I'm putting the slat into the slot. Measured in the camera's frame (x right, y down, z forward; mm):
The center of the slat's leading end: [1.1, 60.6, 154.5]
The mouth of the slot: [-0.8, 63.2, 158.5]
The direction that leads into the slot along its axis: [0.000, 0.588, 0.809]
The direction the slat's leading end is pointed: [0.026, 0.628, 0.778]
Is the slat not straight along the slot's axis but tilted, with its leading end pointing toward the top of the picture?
no
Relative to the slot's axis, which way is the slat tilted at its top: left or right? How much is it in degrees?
left, 1°
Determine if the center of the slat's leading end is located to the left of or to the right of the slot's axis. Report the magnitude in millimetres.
right, 1.9 mm
